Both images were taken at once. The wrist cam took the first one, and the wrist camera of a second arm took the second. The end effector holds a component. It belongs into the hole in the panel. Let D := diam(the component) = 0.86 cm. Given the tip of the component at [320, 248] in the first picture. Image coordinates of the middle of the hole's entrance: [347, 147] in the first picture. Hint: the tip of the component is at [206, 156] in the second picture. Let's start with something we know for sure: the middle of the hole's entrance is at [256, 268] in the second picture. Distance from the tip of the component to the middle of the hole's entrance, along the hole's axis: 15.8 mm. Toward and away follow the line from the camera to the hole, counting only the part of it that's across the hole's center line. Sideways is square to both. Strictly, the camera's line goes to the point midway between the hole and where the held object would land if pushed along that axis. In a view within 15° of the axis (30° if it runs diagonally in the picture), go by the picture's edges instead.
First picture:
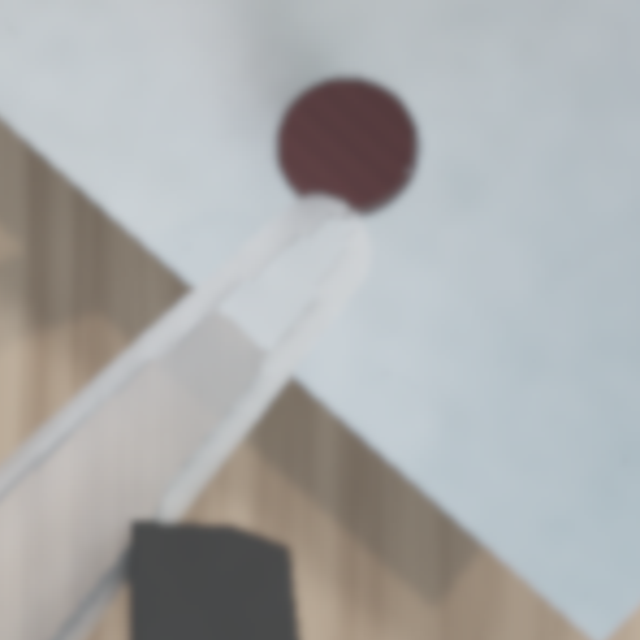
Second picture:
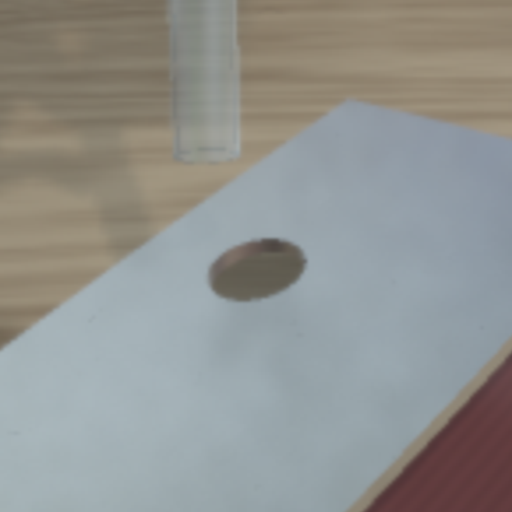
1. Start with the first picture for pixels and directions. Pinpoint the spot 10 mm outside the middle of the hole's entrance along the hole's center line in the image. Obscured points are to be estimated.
[363, 185]
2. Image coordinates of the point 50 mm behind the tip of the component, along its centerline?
[168, 412]
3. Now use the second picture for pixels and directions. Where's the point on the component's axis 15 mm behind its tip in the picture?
[203, 41]
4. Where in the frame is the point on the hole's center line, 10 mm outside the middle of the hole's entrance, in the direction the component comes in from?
[240, 207]
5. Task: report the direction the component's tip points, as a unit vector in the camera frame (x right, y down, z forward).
[0.00, 0.95, 0.30]
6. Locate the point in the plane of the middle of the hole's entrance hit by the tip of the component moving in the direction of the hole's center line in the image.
[233, 253]
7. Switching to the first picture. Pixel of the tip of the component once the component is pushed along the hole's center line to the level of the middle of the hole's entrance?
[298, 183]
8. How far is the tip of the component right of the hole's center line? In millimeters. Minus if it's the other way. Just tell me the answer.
-5.4
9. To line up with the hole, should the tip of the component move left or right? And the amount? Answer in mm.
Right, 5.4 mm
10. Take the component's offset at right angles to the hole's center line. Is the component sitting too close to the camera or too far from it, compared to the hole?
Too far
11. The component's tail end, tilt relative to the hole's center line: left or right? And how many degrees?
Left, 13°
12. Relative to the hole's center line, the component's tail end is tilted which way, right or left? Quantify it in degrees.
Left, 13°
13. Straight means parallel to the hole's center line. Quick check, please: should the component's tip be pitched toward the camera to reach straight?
Yes
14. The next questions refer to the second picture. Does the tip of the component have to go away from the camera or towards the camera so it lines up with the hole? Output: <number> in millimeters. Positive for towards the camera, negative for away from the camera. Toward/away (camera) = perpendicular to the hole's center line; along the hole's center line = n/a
5.1
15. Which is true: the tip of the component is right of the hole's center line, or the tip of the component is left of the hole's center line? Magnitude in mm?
Left, 2.5 mm
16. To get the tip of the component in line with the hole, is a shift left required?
No
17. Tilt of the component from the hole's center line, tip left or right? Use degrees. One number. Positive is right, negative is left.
-13
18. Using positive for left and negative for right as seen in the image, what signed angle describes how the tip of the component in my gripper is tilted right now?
13°
